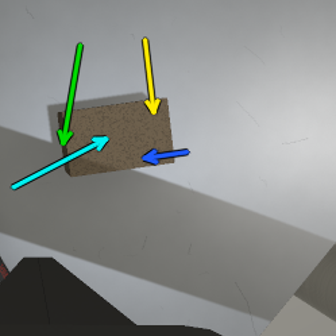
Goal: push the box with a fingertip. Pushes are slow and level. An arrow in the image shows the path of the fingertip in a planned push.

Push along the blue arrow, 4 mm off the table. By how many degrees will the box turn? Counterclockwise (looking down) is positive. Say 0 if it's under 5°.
-18
